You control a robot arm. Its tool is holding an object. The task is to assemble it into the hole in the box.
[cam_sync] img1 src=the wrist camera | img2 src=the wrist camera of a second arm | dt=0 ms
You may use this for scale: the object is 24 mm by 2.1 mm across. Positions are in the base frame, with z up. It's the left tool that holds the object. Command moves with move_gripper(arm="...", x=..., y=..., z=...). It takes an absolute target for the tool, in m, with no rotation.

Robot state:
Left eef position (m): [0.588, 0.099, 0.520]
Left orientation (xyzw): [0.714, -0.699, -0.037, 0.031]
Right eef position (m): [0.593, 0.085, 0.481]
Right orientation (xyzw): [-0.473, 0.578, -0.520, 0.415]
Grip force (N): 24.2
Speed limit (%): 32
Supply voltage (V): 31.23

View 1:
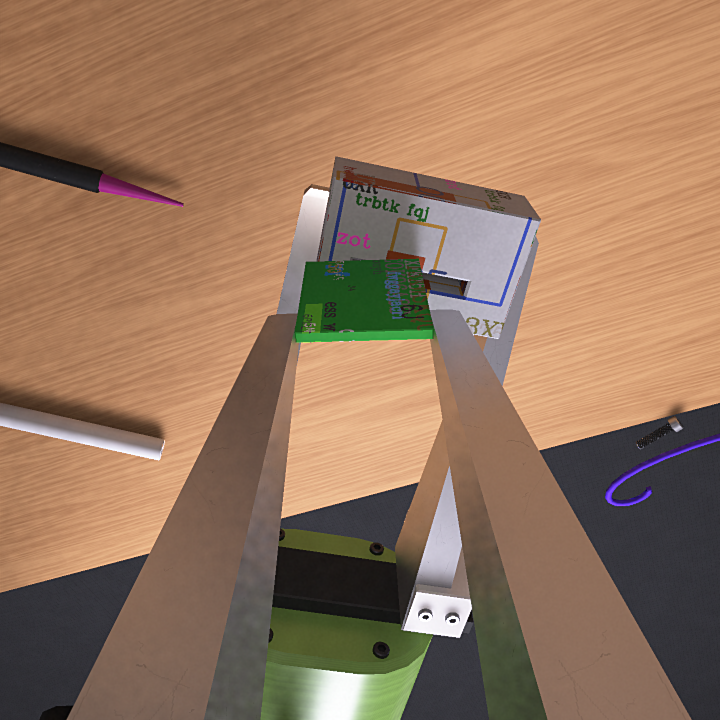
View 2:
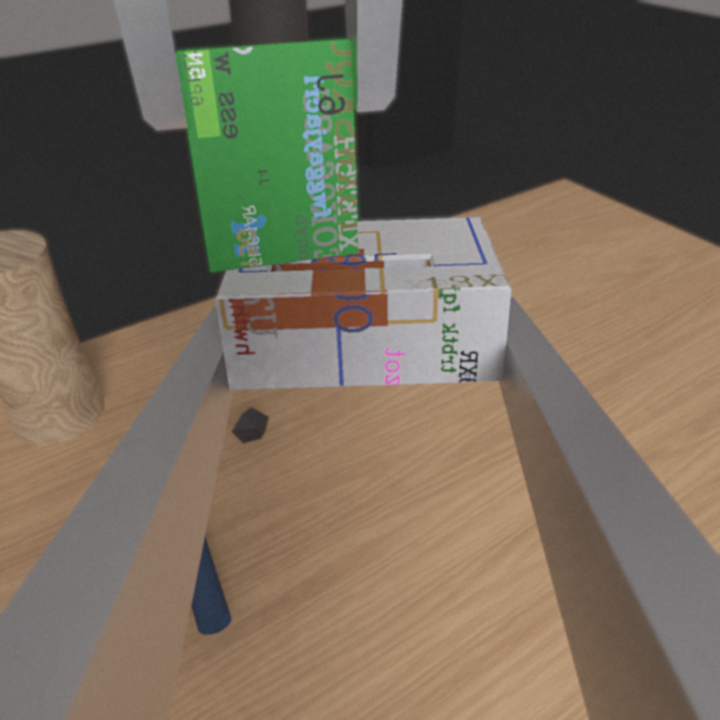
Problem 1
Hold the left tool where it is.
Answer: move_gripper(arm="left", x=0.588, y=0.099, z=0.520)
